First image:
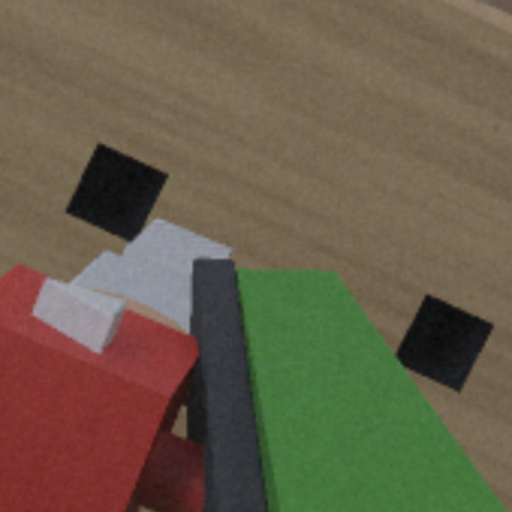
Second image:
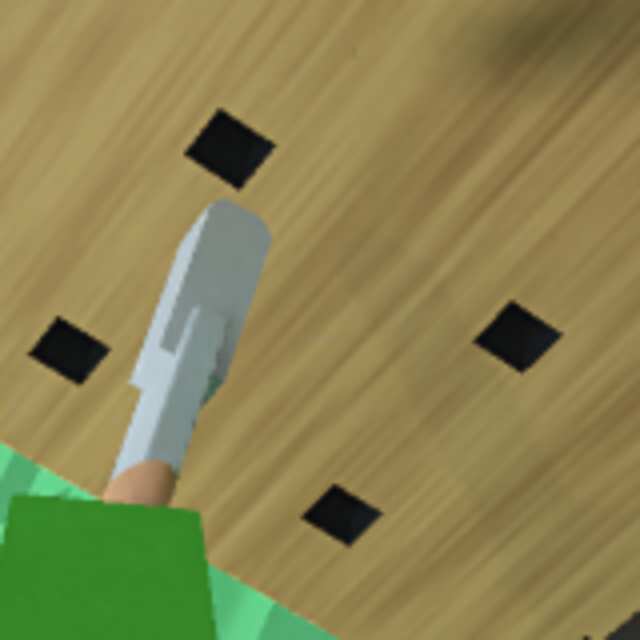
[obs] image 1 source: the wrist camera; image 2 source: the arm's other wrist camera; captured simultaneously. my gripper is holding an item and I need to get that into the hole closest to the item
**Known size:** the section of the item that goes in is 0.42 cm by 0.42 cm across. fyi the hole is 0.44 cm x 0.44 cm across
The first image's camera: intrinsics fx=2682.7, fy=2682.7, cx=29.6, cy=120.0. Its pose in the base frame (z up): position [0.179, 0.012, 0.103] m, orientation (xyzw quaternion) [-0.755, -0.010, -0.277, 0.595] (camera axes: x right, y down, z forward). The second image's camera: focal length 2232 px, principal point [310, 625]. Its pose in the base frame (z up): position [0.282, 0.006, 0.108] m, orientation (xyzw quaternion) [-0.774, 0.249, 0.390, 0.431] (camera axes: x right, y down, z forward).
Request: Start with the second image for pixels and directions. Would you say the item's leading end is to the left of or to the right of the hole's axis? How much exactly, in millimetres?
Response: right, 1.3 mm
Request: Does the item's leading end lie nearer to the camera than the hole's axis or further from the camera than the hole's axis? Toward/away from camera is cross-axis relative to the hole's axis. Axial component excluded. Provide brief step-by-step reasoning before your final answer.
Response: The second image: leading end at [234, 218], hole at [229, 150]
The first image: leading end at [184, 266], hole at [116, 193]
Let g be the gap along the axis, d the offset away from the second image's camera, and s the offset to the right in the second image
s ≈ 1.3 mm
In the second image it looks 3.8 mm out along the axis: 0.55 g + 0.84 d - 0.01 s = 3.8
In the first image it looks 1.8 mm across the axis (right is positive): -0.89 d - 0.46 s = 1.8
Solving: g = 11.0 mm, d = -2.7 mm
So: nearer
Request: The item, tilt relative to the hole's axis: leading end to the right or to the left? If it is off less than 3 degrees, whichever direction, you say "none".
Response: right
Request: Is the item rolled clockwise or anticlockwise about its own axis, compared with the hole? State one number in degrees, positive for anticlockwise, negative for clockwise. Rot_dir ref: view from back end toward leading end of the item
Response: 5
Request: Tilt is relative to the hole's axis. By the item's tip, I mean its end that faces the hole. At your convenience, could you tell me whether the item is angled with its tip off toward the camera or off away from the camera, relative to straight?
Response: Toward
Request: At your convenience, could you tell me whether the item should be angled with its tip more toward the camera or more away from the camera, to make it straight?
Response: Away
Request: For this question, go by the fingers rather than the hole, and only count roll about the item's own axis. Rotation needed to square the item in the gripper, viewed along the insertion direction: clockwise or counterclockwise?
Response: Counterclockwise
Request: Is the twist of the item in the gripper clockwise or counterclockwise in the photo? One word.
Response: clockwise
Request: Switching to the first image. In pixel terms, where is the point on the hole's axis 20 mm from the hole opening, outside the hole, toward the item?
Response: [152, 278]
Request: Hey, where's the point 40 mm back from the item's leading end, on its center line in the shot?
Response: [49, 421]
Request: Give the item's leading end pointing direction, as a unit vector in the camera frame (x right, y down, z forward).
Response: [0.18, -0.09, 0.98]
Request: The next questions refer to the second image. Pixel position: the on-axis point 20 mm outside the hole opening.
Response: [179, 337]
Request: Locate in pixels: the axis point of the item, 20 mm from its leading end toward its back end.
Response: [142, 481]
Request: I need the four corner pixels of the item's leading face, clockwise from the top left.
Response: [224, 197], [261, 217], [243, 239], [207, 220]
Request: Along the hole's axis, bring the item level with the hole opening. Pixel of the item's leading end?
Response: [259, 120]
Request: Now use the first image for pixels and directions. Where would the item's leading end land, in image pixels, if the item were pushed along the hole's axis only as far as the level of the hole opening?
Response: [162, 220]
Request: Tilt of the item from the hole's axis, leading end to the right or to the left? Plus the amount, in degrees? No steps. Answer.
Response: right, 14 degrees
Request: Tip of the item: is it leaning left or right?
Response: Right.
